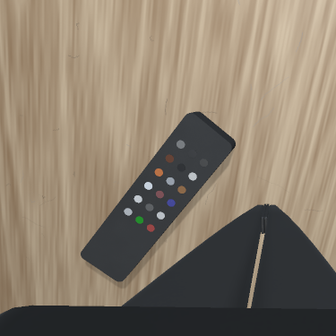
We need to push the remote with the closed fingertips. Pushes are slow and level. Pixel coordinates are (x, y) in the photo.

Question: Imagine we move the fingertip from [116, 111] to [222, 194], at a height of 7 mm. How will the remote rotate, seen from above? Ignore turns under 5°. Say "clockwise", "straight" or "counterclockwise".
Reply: clockwise
